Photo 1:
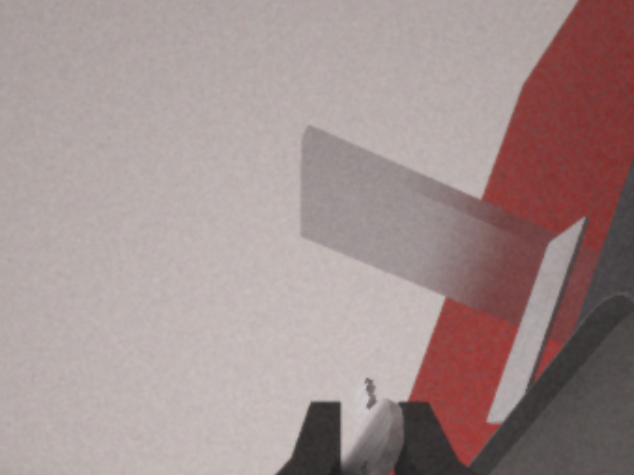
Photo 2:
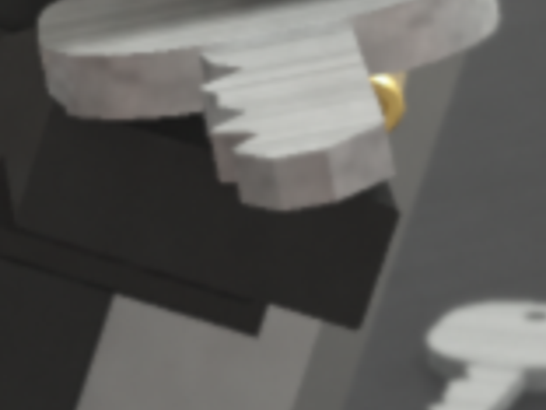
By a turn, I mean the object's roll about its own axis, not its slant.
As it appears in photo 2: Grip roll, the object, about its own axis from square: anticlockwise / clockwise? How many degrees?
anticlockwise, 29 deg

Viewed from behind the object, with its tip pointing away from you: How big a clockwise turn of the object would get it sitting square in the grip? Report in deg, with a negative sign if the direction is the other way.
-29

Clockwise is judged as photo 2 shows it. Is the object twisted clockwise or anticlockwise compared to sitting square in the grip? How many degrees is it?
anticlockwise, 29 deg
